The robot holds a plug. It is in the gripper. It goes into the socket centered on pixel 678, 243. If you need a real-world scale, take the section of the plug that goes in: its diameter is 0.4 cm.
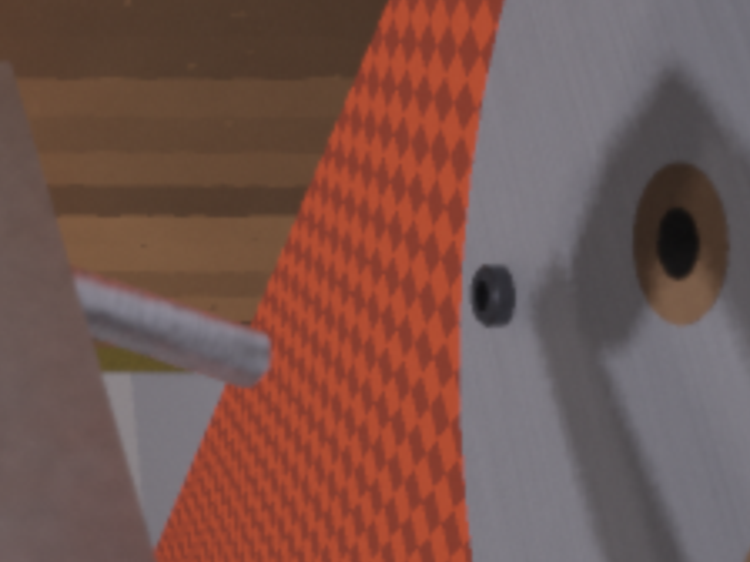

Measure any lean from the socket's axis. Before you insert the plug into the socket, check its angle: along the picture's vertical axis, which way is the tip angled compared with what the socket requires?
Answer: Down
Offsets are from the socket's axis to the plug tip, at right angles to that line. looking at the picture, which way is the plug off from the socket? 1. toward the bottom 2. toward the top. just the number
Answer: 1
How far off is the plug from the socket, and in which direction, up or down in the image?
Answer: 7.4 mm down
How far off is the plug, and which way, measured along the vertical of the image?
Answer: 7.4 mm toward the bottom
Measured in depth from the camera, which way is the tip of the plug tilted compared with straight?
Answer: Away from the camera
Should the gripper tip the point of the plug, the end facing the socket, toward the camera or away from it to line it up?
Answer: Toward the camera
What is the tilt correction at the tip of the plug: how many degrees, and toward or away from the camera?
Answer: 17° toward the camera
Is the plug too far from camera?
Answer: Yes
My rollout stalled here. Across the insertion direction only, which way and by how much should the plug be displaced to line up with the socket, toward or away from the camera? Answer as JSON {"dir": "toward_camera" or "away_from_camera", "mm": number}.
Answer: {"dir": "toward_camera", "mm": 11.4}
